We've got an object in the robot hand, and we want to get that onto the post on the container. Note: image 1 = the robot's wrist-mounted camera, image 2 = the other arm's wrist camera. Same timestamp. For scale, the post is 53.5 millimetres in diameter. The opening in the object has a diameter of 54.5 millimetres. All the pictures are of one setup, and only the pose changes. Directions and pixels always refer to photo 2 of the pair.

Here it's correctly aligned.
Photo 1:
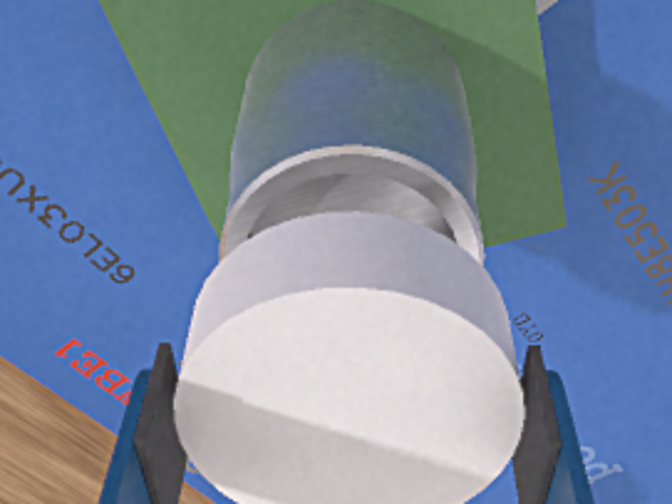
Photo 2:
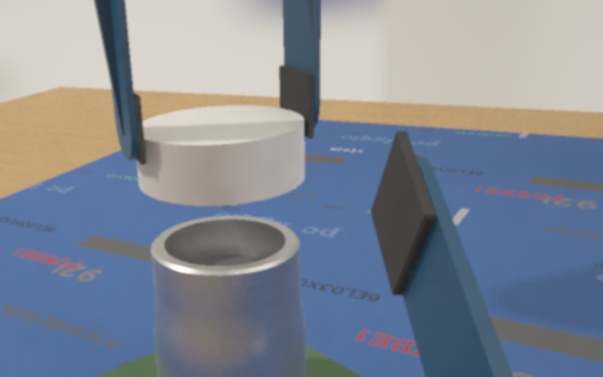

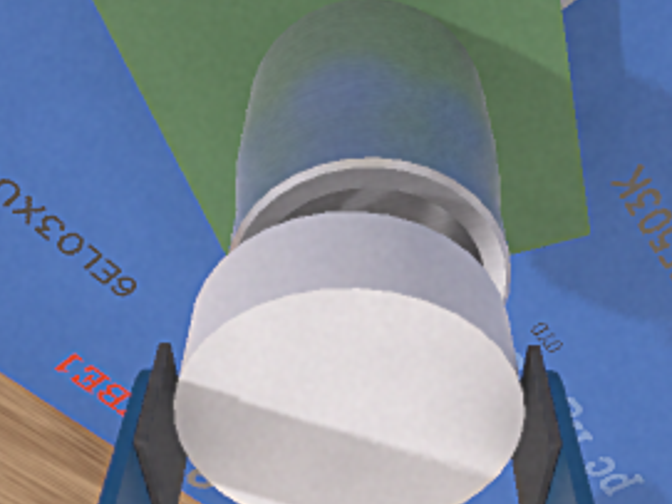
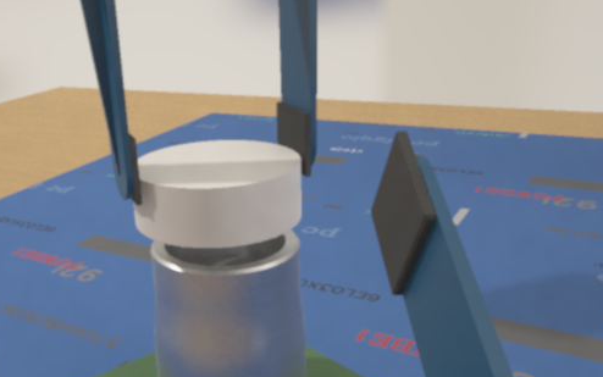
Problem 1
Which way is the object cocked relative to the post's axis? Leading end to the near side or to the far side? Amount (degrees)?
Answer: 0°
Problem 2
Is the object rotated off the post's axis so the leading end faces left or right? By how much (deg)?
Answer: 0°
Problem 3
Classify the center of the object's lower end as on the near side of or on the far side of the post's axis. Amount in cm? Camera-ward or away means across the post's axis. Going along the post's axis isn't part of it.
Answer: 0.50 cm to the near side
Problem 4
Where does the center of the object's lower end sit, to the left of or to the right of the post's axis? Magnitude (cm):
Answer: 0.19 cm left
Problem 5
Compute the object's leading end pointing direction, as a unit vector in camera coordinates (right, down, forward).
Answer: [0.08, 0.94, 0.33]

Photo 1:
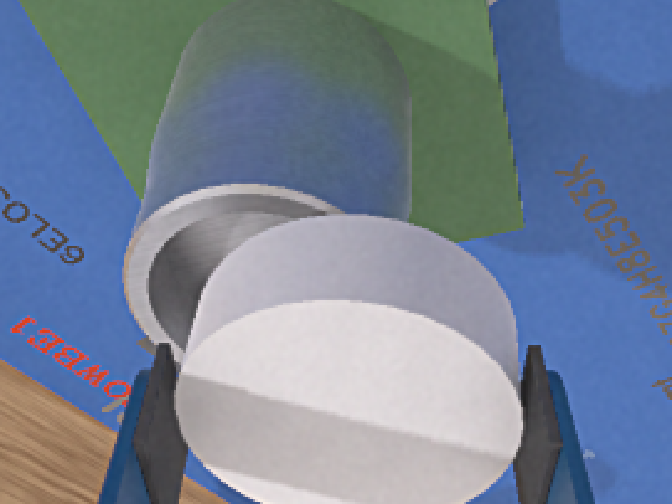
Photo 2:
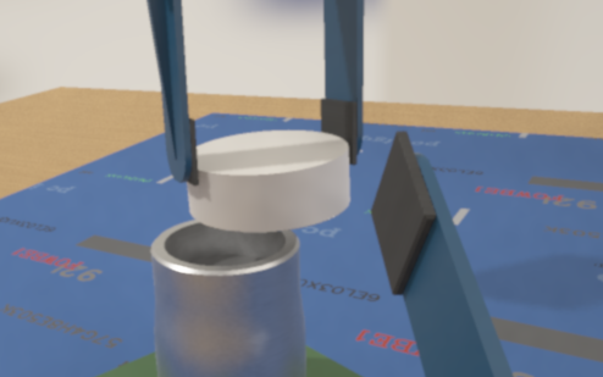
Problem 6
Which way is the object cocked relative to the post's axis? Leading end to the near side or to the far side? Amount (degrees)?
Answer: 0°
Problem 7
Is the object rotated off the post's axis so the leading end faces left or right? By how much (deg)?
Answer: 2° right
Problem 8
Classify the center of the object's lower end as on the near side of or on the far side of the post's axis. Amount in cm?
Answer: 0.81 cm to the far side
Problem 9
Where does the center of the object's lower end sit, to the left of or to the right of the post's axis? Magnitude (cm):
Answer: 1.65 cm right
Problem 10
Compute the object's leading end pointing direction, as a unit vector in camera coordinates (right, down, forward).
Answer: [0.12, 0.94, 0.33]

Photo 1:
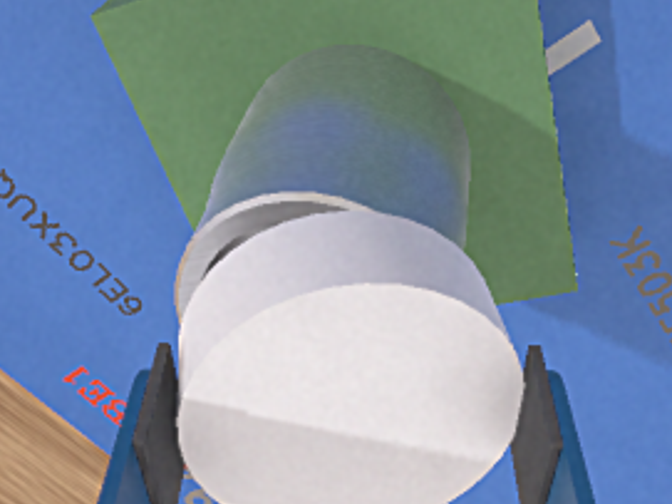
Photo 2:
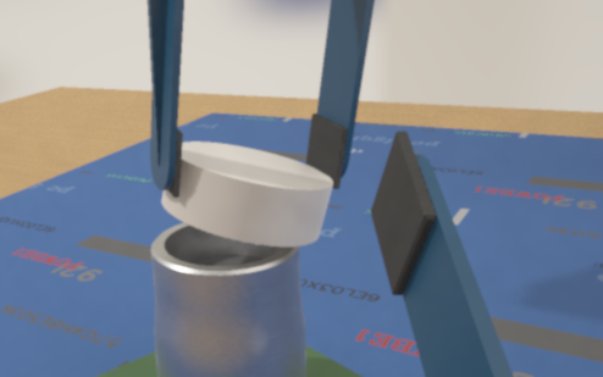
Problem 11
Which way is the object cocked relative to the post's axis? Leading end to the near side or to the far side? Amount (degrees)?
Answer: 4° to the near side
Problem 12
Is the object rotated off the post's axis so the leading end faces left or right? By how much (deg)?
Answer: 15° left
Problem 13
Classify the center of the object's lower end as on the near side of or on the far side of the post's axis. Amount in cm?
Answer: 0.28 cm to the far side
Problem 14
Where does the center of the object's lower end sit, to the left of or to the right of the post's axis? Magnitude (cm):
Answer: 0.60 cm right
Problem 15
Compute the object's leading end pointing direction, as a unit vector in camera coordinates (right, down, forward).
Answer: [-0.19, 0.94, 0.29]
